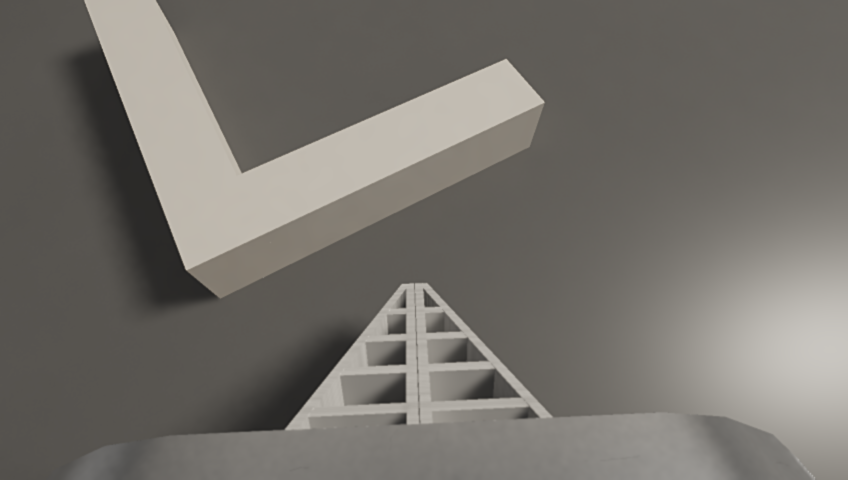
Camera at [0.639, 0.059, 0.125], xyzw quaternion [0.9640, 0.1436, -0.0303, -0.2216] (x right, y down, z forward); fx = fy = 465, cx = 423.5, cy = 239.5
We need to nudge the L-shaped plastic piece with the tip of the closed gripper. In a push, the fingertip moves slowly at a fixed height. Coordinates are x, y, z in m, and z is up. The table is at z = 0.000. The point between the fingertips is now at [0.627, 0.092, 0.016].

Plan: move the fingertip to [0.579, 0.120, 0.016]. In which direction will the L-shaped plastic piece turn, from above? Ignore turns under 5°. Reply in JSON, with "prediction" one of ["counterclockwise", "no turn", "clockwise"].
{"prediction": "no turn"}

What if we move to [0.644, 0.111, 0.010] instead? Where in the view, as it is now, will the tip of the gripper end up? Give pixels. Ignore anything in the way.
[494, 264]

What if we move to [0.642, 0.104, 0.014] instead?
[484, 277]

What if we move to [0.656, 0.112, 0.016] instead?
[548, 264]
